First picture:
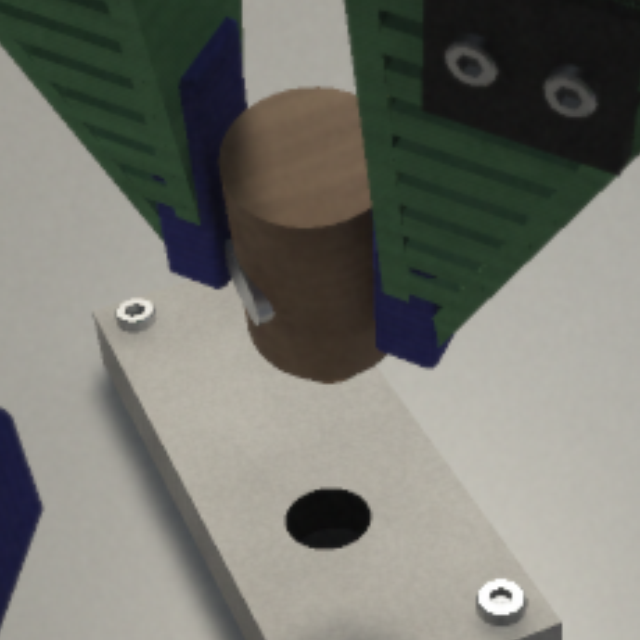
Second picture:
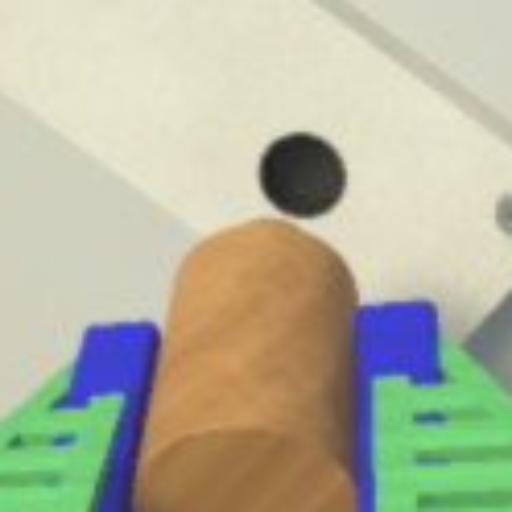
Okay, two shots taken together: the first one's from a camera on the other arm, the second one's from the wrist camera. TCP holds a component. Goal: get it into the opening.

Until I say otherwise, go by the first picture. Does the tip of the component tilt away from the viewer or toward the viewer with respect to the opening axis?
away
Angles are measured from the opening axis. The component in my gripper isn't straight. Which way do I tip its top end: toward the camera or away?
Away from the camera.
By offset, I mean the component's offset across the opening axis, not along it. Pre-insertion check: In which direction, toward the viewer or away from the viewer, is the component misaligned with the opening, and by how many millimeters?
Toward the viewer, 1.0 mm
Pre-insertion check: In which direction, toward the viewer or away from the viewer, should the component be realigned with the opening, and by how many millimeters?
Away from the viewer, 1.0 mm
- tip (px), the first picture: (330, 350)
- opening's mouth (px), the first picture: (328, 518)
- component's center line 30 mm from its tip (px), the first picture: (313, 192)
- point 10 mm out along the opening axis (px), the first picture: (322, 463)
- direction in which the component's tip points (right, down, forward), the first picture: [0.05, 0.53, 0.85]
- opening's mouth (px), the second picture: (302, 176)
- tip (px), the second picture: (269, 255)
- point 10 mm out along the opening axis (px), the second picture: (285, 201)
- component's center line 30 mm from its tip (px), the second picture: (250, 459)
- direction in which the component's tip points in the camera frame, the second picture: [0.08, -0.62, 0.78]
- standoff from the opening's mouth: 29.3 mm
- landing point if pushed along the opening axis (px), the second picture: (321, 173)
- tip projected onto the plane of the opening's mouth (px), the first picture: (346, 522)
